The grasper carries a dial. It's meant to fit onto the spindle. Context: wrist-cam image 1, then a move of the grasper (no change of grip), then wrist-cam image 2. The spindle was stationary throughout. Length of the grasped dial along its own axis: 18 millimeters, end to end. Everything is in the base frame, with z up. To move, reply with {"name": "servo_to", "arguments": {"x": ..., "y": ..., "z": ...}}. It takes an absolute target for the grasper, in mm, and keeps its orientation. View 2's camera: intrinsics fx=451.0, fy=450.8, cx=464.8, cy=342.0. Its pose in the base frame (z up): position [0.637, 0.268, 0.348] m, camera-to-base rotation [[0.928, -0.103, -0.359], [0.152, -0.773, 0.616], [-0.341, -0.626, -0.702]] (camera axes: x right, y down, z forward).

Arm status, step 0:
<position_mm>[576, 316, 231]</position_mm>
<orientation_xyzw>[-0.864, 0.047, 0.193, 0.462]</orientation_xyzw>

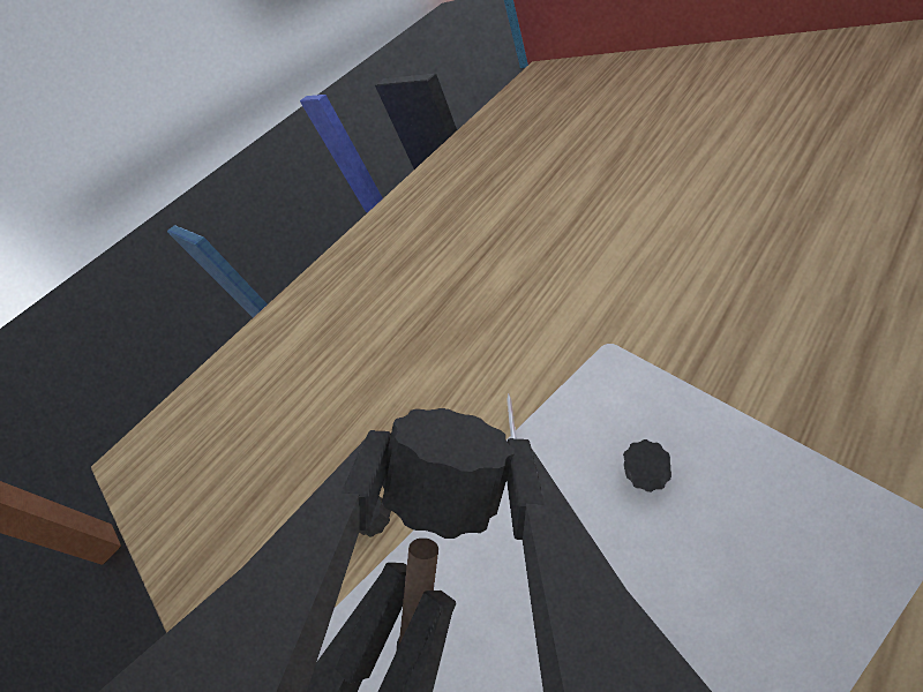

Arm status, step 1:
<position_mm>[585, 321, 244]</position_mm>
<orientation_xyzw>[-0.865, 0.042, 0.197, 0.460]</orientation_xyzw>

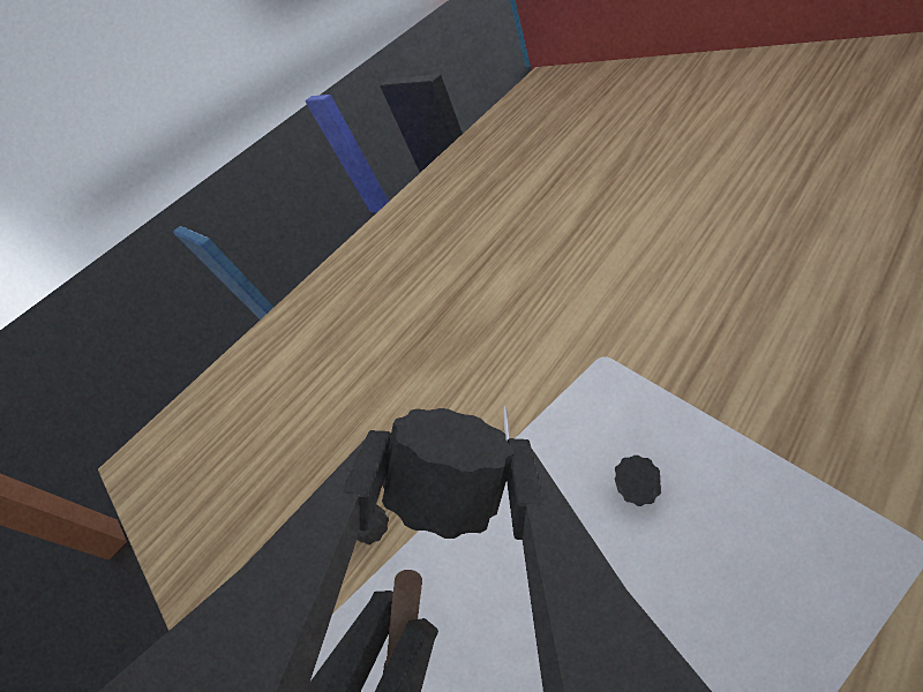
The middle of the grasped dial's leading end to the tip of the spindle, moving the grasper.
{"name": "servo_to", "arguments": {"x": 571, "y": 304, "z": 225}}
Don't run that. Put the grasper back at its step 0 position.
{"name": "servo_to", "arguments": {"x": 576, "y": 316, "z": 231}}
